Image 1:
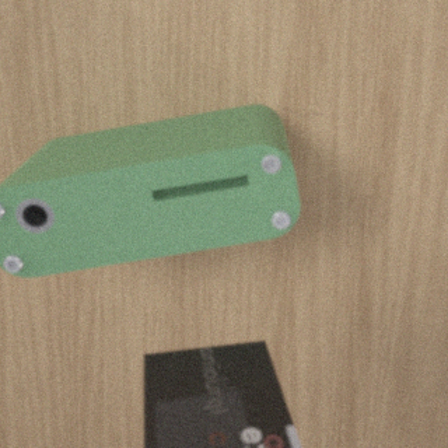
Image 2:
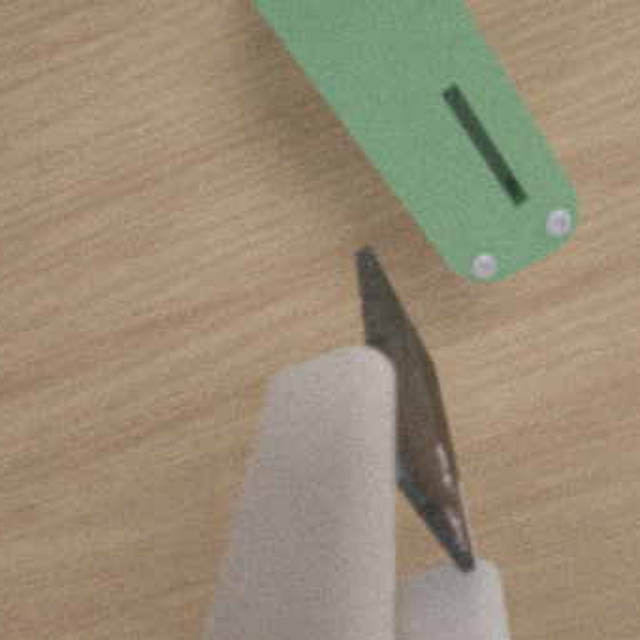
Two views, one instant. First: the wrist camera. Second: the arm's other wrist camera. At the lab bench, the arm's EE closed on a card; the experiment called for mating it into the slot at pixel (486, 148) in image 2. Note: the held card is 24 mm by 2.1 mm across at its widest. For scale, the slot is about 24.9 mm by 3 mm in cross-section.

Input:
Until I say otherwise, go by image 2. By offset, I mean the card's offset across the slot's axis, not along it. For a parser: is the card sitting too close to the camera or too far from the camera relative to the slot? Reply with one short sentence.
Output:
It is too far from the camera.

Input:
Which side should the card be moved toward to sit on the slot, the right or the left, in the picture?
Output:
right

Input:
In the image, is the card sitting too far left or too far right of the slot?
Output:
Left

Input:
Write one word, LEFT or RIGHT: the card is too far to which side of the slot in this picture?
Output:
LEFT

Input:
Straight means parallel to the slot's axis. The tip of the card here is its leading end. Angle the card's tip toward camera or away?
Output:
away

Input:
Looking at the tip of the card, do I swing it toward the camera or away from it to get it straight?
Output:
Away

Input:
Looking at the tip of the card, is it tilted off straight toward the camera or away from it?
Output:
Toward

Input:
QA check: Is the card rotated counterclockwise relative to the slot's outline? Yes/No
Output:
No

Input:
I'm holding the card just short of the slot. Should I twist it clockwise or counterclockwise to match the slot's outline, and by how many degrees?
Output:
Counterclockwise, 12 degrees.

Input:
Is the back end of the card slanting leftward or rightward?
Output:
It slants rightward.
